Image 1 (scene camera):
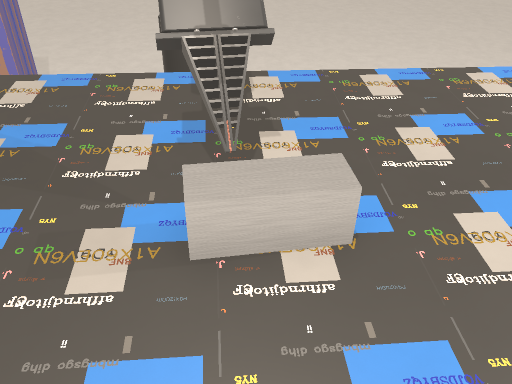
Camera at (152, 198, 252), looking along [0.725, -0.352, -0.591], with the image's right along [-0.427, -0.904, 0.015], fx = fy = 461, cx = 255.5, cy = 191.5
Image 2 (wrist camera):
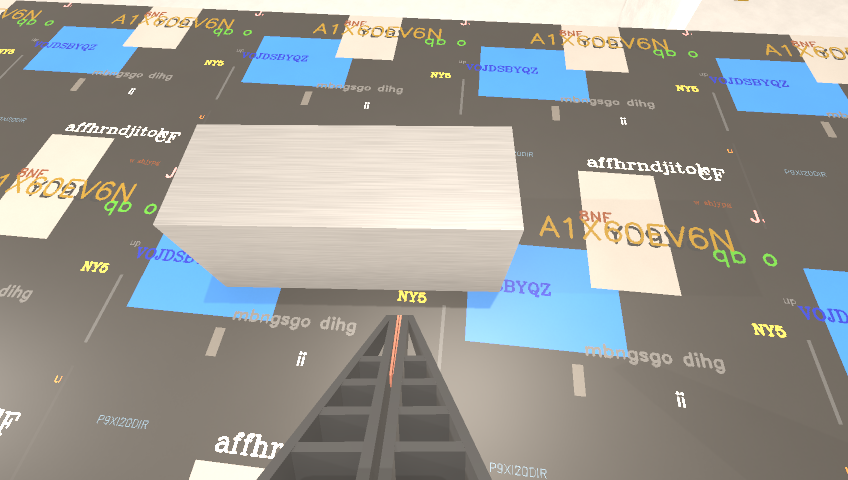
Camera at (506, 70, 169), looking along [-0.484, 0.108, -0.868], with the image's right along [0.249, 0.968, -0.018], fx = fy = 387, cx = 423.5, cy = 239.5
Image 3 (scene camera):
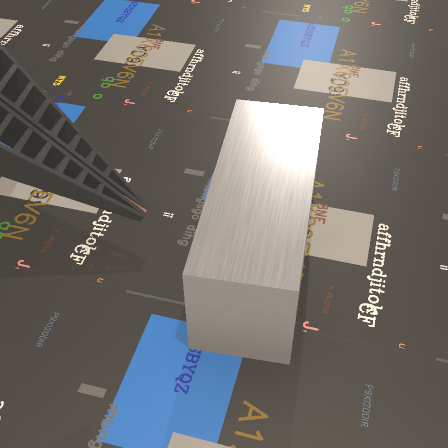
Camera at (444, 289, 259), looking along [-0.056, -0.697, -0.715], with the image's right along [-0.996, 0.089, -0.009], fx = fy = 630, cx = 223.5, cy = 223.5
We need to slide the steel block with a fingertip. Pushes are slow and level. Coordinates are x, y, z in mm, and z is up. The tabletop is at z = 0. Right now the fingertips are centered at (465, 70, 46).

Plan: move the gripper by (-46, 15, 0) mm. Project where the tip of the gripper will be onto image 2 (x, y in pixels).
(411, 198)

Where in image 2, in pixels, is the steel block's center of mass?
(357, 213)

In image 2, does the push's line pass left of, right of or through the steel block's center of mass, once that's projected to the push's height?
Right of it

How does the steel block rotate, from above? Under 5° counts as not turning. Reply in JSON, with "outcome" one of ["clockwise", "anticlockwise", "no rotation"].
{"outcome": "anticlockwise"}

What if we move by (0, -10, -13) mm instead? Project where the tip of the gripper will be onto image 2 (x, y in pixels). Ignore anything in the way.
(375, 338)

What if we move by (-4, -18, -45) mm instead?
(365, 355)

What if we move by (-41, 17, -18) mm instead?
(421, 233)

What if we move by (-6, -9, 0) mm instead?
(368, 308)
